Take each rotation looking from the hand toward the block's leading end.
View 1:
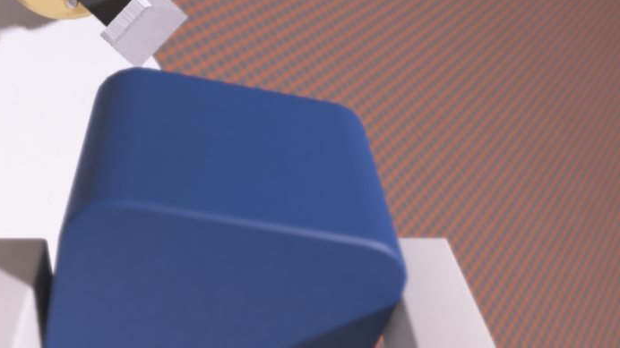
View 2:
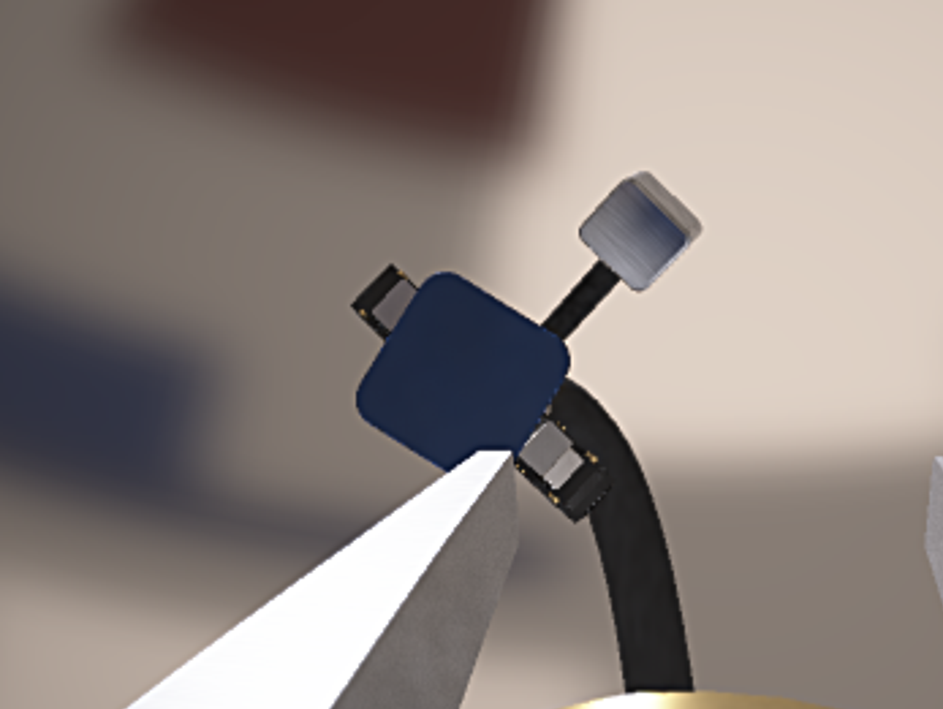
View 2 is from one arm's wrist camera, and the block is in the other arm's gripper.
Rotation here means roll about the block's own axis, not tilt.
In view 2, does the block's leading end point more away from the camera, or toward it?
Toward

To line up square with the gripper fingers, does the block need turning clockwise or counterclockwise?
Counterclockwise

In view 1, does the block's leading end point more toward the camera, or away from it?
Away
